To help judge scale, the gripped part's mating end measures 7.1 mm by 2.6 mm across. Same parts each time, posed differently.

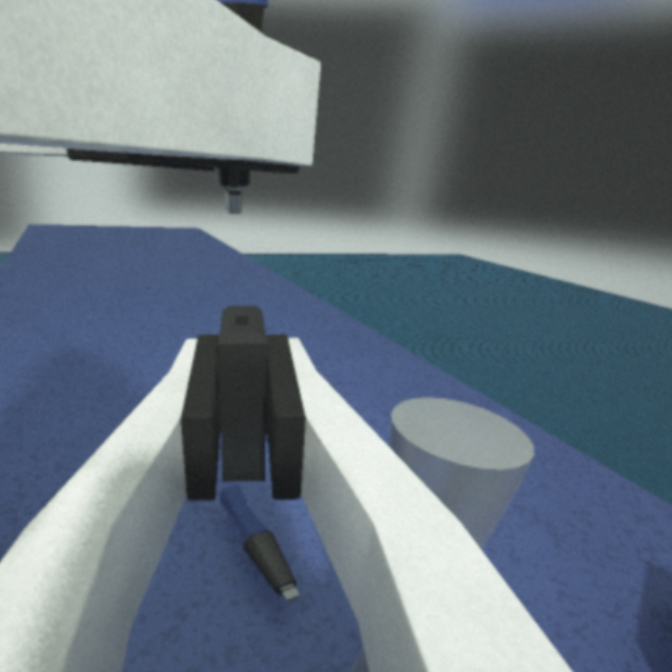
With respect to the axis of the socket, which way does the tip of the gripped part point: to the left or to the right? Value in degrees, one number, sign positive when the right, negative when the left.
0
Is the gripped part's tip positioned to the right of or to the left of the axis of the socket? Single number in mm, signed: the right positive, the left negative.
-1.8
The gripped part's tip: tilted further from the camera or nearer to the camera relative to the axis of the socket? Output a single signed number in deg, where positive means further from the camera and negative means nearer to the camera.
10
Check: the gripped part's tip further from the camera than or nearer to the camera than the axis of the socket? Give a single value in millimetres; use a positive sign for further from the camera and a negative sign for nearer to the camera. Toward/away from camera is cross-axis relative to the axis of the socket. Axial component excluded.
0.3
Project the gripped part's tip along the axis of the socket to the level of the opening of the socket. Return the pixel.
(234, 319)

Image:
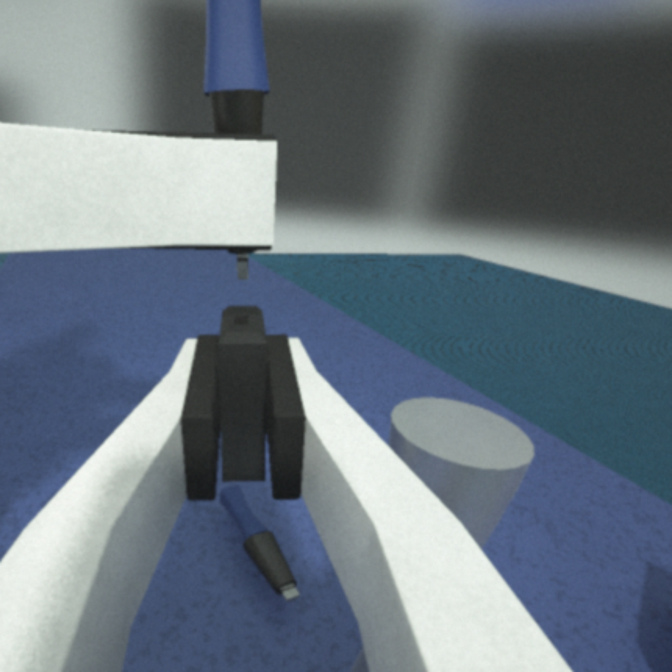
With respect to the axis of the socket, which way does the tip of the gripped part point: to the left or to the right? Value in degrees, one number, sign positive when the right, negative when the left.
1
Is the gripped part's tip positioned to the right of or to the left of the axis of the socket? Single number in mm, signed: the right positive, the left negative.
0.5
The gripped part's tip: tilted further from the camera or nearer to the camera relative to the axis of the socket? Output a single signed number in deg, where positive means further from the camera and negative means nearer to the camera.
3
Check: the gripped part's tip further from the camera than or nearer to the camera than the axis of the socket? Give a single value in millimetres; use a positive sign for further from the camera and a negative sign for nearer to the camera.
-3.2
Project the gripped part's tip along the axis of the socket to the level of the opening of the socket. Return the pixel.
(243, 324)

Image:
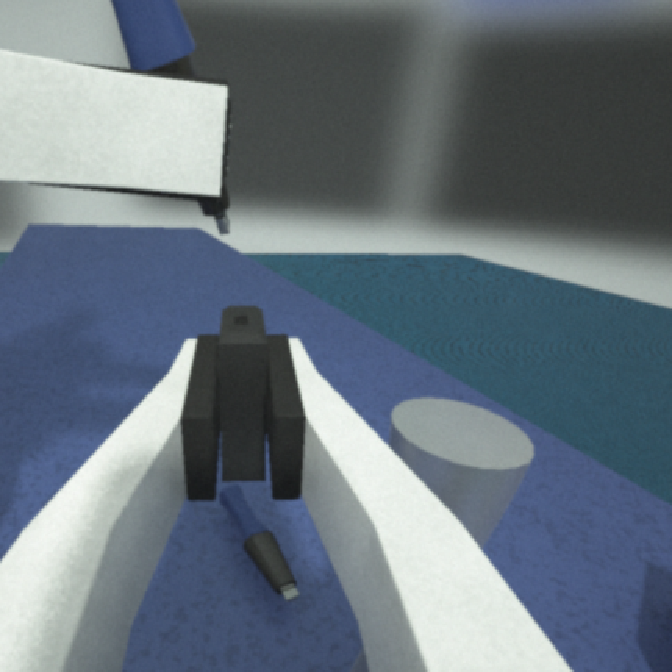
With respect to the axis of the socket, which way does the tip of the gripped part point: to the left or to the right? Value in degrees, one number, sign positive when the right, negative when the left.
17
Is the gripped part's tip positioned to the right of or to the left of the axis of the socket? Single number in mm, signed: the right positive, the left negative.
-3.7
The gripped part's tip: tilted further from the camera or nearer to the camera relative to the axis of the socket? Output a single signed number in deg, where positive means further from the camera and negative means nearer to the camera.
19
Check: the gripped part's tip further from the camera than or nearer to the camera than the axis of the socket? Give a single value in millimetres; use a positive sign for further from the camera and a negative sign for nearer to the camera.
7.0
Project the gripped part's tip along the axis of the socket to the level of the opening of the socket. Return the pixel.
(226, 312)

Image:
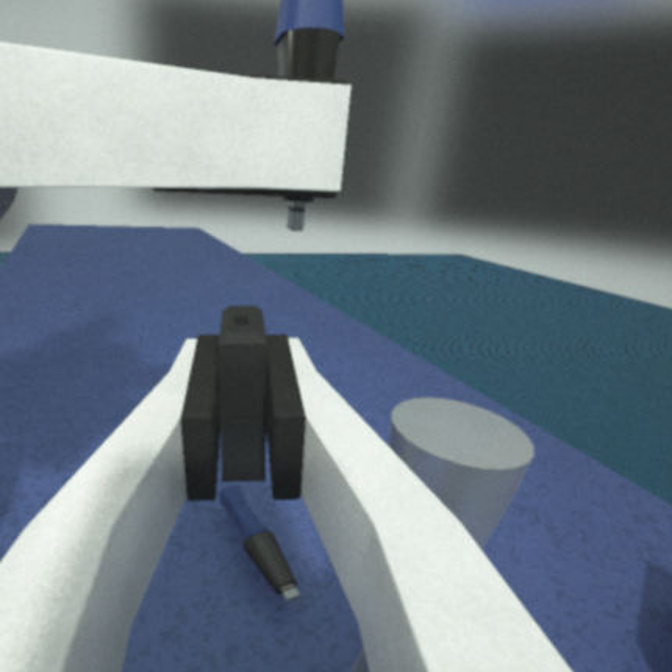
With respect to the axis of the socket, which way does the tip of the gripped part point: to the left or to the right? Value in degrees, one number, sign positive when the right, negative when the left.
-2
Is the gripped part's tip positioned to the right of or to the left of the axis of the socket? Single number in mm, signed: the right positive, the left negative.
12.8
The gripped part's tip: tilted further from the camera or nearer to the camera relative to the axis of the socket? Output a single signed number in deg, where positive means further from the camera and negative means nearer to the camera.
-2
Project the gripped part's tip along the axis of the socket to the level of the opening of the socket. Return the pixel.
(291, 320)
